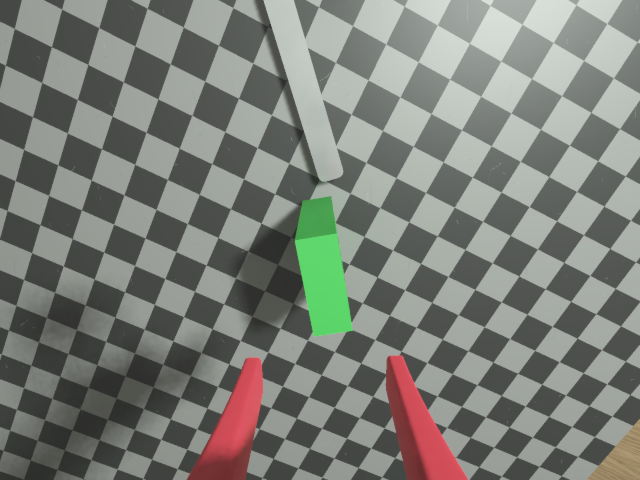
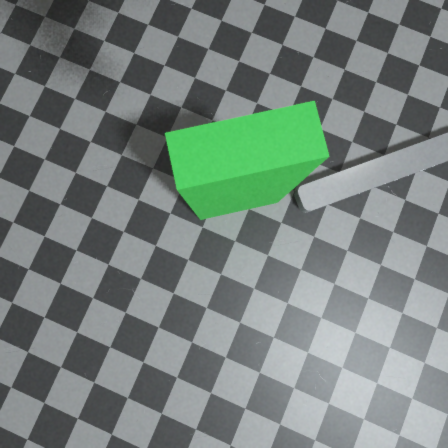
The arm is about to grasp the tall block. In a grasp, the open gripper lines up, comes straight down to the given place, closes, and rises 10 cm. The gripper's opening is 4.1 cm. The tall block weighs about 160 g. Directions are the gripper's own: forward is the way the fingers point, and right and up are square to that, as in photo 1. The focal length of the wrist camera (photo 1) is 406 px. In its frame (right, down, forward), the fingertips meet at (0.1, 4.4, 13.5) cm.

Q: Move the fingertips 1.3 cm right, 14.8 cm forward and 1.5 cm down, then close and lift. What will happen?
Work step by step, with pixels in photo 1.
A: Open fingertips: (311, 262) and (370, 261)
Their height above the table: 7.4 cm
Way in: a finger hits the tall block at (307, 276).
Answer: A finger hits the tall block on the way in.

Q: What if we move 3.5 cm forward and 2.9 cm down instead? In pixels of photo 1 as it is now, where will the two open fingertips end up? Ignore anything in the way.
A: (277, 382) and (371, 381)

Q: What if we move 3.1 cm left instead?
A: (170, 377) and (293, 375)
